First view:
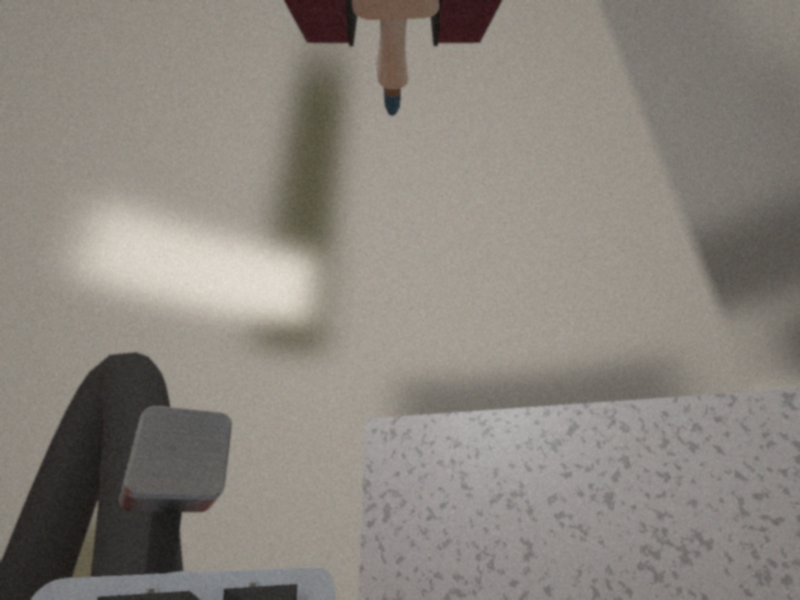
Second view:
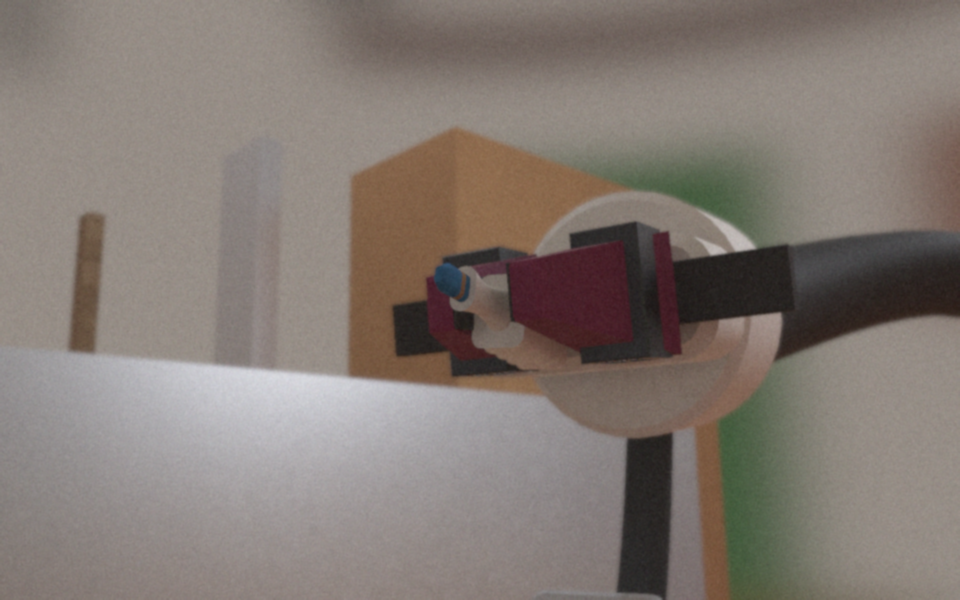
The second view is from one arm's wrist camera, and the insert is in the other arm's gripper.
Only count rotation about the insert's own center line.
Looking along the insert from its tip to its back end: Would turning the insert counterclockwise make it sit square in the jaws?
Yes
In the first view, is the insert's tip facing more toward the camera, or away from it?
Away
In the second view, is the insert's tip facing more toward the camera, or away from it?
Toward
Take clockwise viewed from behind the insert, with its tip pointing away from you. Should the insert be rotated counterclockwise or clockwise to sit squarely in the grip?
Clockwise
